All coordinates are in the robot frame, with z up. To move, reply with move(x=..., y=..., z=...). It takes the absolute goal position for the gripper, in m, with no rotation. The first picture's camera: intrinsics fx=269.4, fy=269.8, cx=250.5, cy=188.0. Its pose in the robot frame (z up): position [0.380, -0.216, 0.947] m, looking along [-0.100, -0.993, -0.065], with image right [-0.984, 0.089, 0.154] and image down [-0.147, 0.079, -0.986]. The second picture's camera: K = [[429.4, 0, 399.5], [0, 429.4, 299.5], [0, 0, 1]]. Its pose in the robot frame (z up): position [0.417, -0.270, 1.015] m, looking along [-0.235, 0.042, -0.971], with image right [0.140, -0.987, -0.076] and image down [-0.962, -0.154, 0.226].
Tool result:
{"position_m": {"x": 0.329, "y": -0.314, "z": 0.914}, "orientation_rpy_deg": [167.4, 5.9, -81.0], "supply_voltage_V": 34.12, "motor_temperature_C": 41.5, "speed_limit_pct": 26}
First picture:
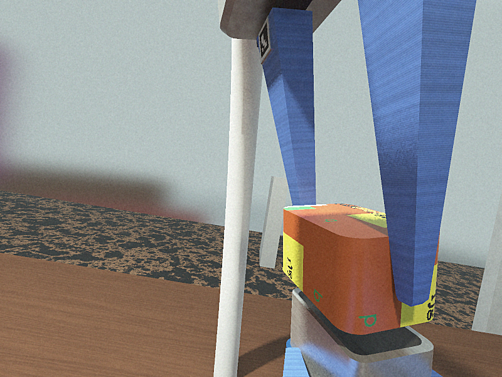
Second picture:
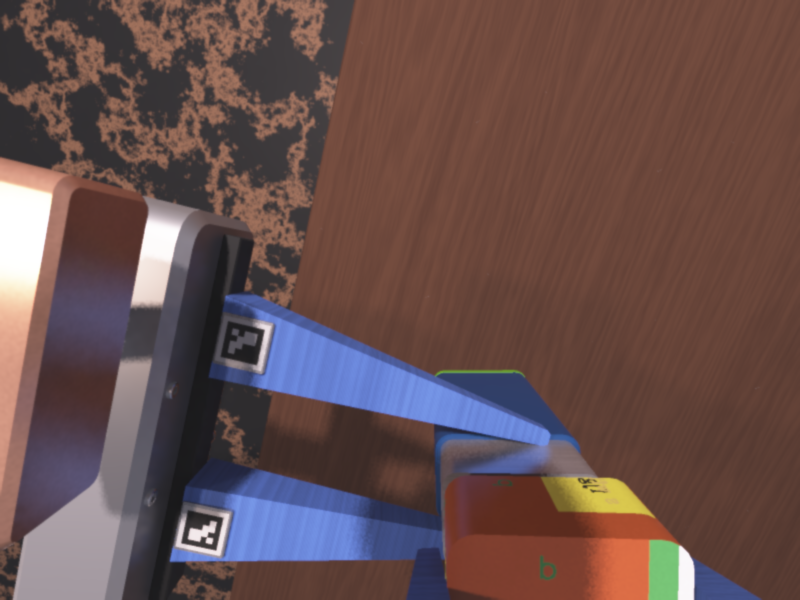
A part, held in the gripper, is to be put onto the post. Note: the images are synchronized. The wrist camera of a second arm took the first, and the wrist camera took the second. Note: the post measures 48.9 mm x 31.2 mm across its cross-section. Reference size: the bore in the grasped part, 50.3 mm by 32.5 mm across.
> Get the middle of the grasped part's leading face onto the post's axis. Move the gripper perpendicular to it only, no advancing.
move(x=0.327, y=-0.312, z=0.914)
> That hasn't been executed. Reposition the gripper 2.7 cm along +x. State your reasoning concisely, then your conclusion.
Now at {"x": 0.329, "y": -0.314, "z": 0.914}
Move by {"x": 0.027, "y": 0.000, "z": 0.000}
x: 0.329 + 0.027 = 0.356
y: -0.314 + 0.000 = -0.314
z: 0.914 + 0.000 = 0.914
So: move(x=0.356, y=-0.314, z=0.914)
